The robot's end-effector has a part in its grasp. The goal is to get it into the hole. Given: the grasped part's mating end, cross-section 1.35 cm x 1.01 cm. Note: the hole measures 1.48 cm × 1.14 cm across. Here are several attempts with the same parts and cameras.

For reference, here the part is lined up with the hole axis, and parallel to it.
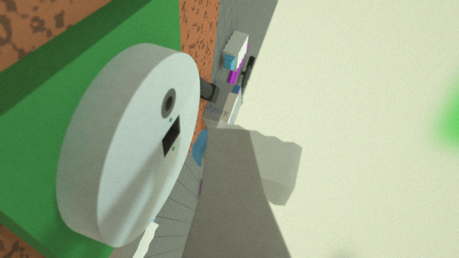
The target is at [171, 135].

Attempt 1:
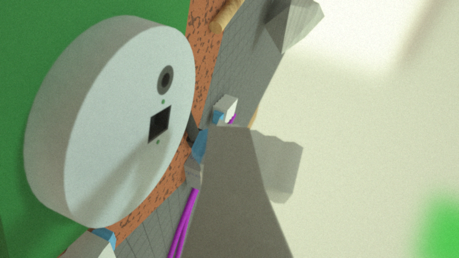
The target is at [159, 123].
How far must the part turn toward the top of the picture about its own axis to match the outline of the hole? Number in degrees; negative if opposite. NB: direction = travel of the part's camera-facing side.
34

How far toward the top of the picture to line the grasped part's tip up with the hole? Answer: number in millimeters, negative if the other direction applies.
2.2

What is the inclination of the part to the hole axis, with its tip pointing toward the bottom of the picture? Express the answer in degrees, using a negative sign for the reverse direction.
3

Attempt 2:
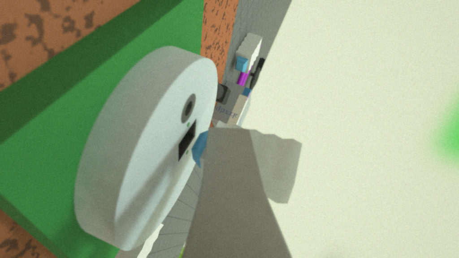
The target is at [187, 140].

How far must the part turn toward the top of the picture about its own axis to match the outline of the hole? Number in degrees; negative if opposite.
0

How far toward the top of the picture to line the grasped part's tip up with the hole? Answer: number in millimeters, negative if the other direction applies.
0.9

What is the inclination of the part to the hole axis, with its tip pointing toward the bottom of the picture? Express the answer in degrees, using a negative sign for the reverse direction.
7

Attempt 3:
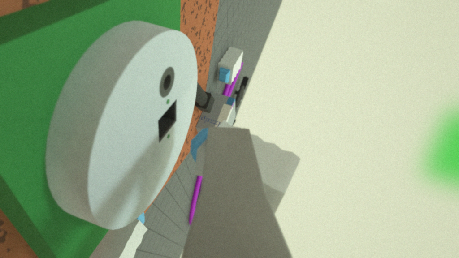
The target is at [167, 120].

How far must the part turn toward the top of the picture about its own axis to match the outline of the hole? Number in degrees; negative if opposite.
-1

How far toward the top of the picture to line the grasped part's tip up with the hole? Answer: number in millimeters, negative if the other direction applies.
3.9

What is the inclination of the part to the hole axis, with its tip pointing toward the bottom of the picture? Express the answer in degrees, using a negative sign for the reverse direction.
-8

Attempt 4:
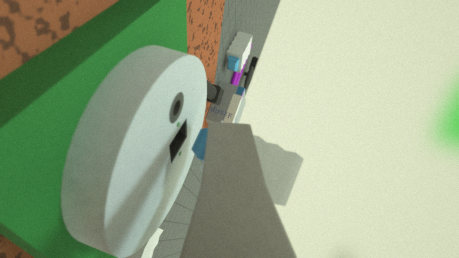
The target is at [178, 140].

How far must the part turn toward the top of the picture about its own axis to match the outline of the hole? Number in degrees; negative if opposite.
30

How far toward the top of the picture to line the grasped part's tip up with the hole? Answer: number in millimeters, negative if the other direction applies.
-2.6

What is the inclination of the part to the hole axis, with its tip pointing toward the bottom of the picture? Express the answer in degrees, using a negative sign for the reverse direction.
-6

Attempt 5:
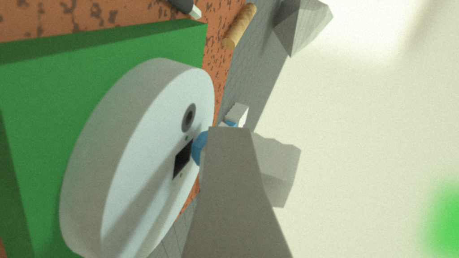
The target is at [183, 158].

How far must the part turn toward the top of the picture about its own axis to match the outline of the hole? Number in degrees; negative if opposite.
9

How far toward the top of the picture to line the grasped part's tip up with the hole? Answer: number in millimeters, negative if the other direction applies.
-7.5

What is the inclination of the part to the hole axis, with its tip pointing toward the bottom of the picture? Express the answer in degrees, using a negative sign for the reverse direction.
1

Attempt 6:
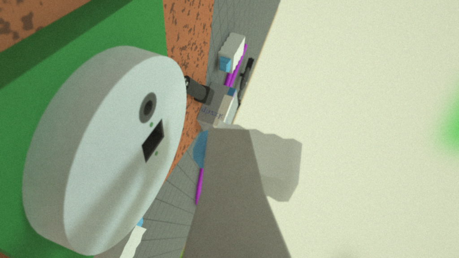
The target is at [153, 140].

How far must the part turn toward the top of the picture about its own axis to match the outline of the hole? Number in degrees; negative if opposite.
0

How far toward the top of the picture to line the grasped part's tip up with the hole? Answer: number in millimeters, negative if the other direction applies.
-3.9

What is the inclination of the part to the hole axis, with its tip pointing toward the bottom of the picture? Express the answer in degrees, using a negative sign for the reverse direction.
4

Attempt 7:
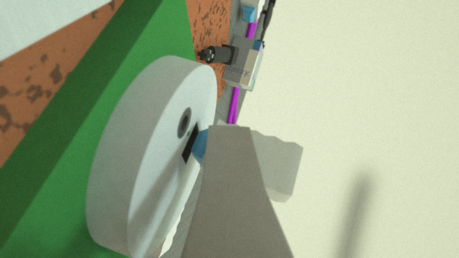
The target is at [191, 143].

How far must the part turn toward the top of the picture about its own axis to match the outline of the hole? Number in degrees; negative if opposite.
0

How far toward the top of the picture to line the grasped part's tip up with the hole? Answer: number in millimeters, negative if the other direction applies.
-0.5

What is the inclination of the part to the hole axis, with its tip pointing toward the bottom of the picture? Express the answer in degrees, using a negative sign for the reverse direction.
0
